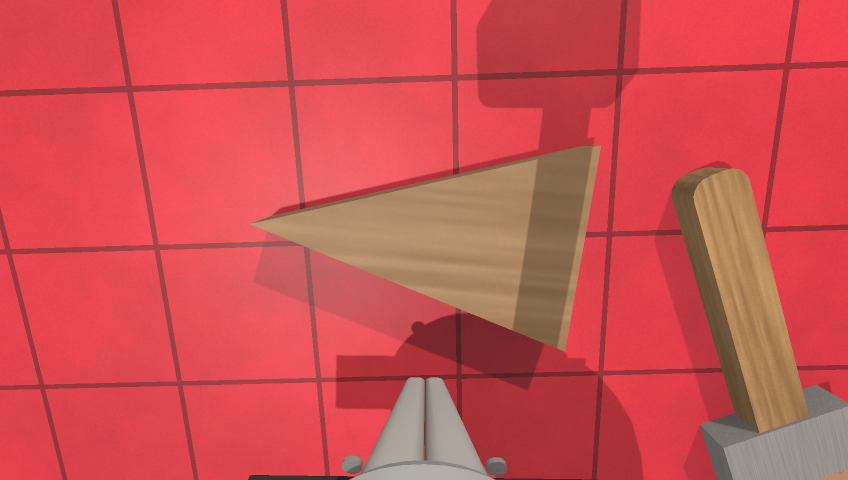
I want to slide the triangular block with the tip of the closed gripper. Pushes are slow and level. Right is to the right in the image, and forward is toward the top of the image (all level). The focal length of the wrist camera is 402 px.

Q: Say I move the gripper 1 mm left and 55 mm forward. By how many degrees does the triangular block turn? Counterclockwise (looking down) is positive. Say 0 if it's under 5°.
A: -19

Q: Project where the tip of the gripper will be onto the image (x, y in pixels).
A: (421, 238)

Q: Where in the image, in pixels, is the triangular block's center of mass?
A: (469, 238)

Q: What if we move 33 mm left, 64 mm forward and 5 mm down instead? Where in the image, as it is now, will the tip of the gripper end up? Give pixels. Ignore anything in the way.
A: (329, 209)
